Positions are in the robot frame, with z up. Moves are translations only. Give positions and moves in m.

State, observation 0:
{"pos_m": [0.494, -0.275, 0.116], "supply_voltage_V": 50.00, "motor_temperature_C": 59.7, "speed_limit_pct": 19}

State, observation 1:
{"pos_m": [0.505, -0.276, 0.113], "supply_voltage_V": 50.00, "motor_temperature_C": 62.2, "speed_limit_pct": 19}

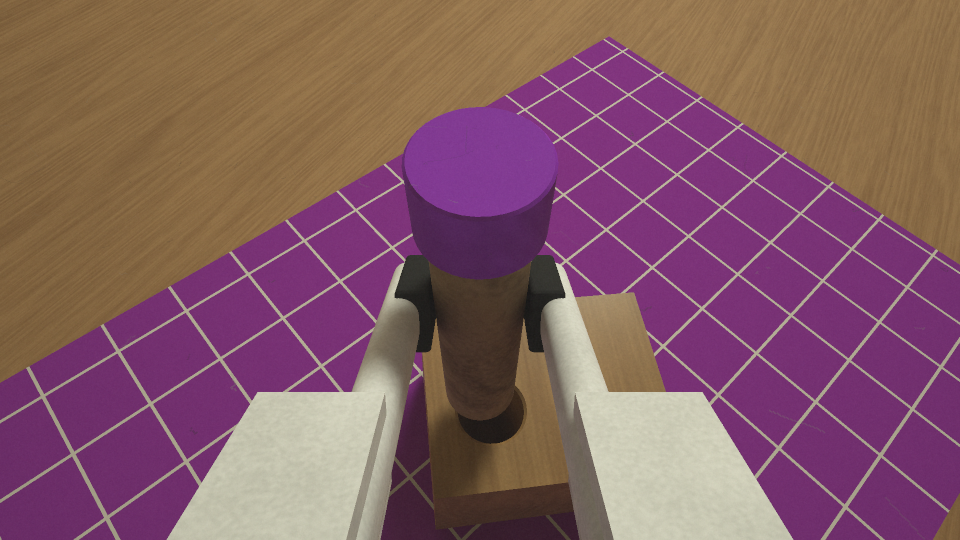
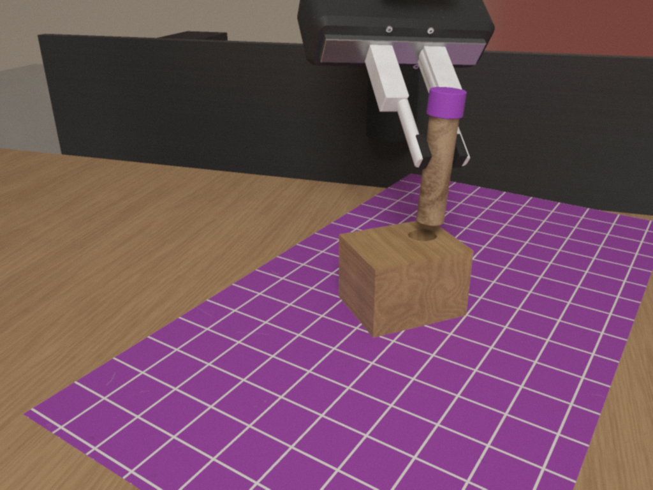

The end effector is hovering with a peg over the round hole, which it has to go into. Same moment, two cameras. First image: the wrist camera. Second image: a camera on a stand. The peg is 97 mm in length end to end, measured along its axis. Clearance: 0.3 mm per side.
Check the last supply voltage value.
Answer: 50.00 V
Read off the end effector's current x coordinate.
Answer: 0.505 m
